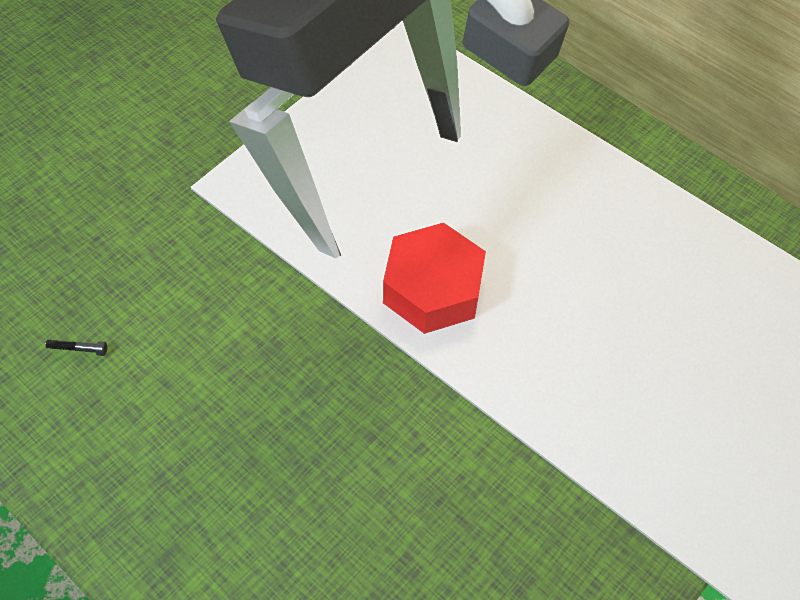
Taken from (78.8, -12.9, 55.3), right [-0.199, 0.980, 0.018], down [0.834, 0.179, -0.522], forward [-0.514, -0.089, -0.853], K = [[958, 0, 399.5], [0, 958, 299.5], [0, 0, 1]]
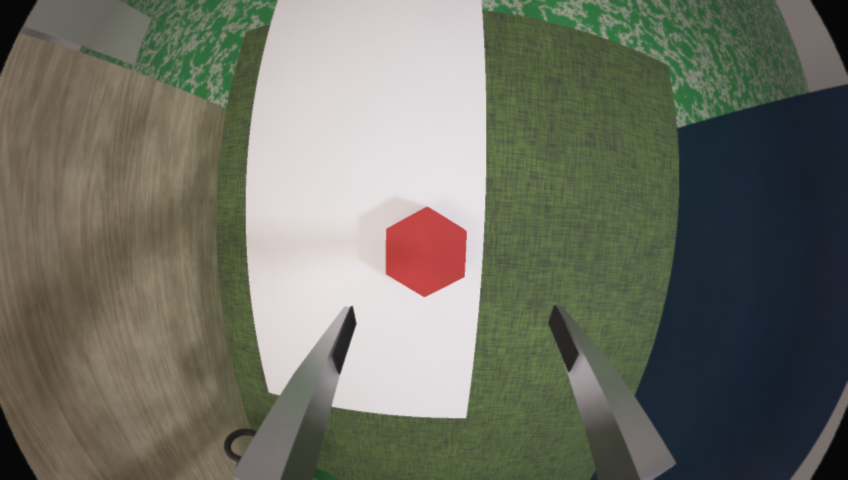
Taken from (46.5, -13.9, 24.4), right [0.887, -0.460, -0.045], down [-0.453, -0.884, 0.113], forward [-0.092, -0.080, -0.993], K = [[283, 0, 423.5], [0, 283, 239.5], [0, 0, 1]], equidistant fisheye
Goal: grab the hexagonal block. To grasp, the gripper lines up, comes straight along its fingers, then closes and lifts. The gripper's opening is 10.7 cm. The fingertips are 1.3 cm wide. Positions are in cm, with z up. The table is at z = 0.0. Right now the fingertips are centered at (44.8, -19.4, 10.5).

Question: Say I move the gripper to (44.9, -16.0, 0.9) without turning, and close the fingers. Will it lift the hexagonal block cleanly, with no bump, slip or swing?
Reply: Yes.
